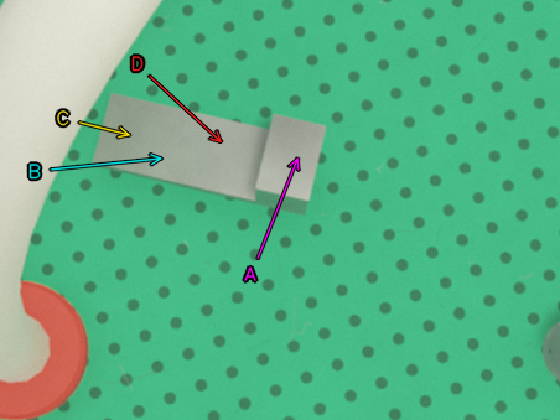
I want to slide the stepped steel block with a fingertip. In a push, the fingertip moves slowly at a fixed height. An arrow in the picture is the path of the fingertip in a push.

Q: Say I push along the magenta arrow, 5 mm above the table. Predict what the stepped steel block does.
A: It slides, and turns counterclockwise by about 40° (seen from above).
